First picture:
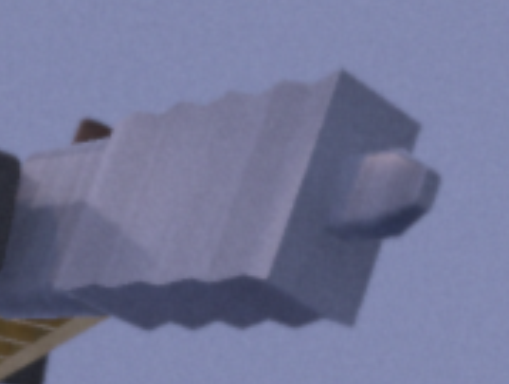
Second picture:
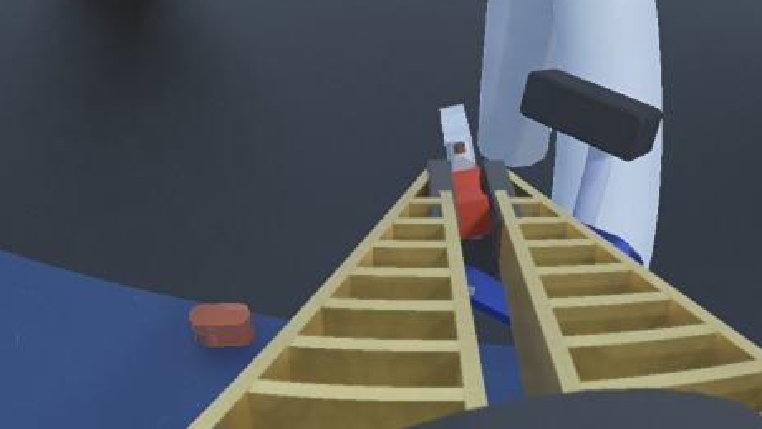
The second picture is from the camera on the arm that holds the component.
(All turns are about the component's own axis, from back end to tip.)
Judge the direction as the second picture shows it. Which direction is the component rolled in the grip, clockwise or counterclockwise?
counterclockwise
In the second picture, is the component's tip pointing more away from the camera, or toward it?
away
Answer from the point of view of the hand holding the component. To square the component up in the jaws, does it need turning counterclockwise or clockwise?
clockwise
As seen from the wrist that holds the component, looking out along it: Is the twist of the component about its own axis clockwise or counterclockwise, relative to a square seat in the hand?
counterclockwise
